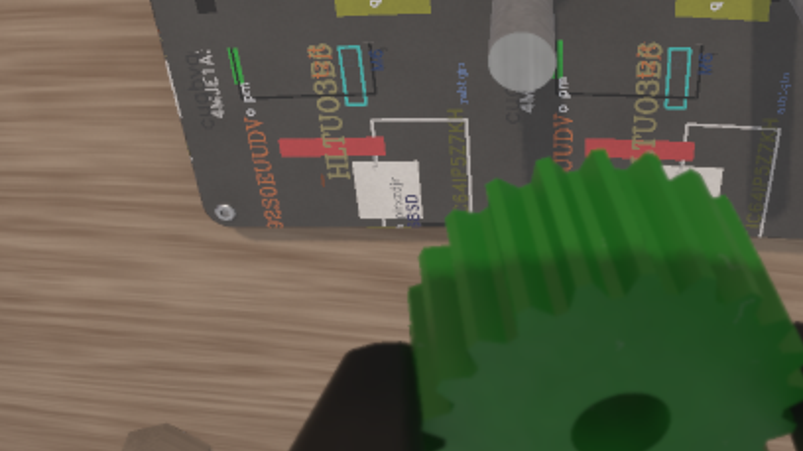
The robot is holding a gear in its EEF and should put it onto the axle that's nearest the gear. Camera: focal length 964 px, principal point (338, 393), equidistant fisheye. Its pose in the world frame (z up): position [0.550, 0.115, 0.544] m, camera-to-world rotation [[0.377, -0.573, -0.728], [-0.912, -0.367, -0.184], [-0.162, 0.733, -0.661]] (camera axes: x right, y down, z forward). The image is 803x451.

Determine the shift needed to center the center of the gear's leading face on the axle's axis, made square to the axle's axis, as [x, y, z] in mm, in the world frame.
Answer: [0.7, 7.5, 0.0]

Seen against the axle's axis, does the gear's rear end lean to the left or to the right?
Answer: Right

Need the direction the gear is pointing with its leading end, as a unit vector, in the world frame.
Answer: [-0.08, 0.17, -0.98]

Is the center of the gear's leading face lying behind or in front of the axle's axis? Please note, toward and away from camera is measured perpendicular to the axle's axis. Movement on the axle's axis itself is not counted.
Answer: Behind

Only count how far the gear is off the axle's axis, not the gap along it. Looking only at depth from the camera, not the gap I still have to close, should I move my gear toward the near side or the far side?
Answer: Toward the near side.

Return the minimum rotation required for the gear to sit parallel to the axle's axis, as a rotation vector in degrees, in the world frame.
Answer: [-10, -5, 0]
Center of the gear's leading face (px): (583, 298)
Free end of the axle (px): (521, 62)
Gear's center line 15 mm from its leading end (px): (619, 422)
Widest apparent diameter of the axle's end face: 68 px
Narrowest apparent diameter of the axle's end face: 59 px
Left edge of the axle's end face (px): (488, 62)
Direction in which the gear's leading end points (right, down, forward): [-0.02, -0.73, 0.68]
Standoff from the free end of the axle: 37.5 mm
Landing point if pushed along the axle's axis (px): (573, 94)
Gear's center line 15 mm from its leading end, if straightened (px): (585, 422)
